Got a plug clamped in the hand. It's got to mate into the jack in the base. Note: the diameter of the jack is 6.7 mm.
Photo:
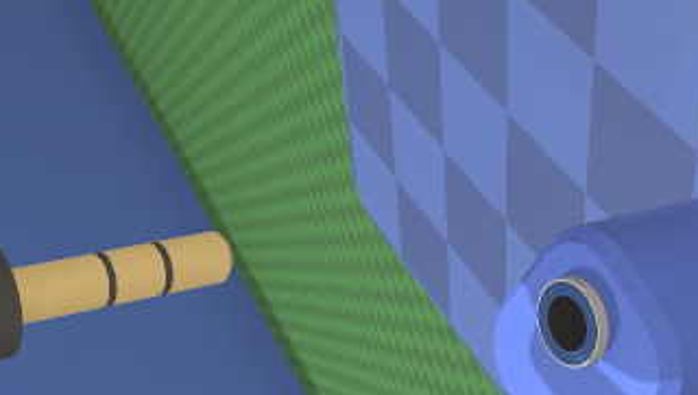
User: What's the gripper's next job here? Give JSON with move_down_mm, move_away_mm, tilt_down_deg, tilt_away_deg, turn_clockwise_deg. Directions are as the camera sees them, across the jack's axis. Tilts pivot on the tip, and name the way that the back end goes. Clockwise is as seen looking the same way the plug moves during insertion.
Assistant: {"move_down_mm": 17.2, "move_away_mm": -19.8, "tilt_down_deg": 0, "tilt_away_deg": 7, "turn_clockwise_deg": 0}
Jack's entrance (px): [567, 323]
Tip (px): [222, 255]
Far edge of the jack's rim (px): [548, 326]
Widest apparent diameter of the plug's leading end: 36 px
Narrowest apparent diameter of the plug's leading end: 19 px
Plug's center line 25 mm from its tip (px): [38, 292]
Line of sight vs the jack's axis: 52°
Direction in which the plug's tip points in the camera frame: [0.87, -0.21, 0.45]
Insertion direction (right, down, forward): [0.91, -0.22, 0.34]
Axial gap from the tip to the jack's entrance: 32.1 mm
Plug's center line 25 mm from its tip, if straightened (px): [29, 295]
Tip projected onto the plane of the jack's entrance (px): [441, 209]
